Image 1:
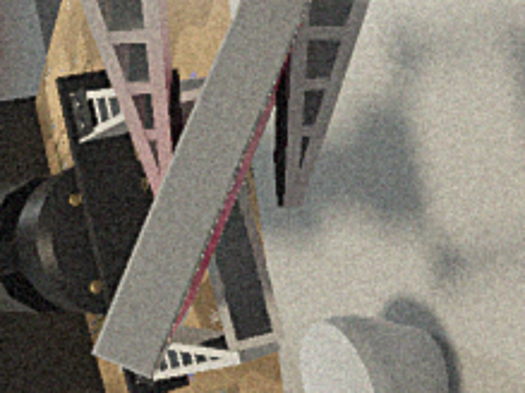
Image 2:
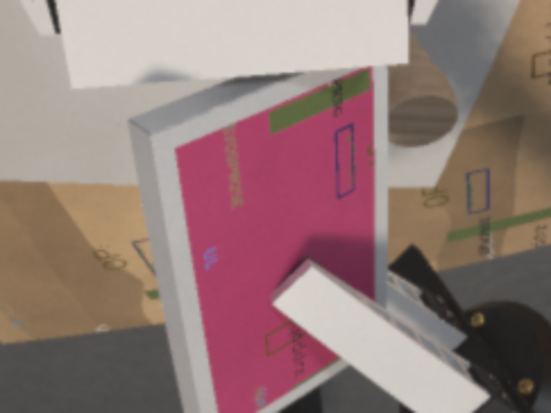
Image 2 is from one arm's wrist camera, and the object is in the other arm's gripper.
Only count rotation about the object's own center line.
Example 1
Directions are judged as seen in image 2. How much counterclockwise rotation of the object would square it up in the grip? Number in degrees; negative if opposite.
-24
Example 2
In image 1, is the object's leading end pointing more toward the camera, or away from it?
away
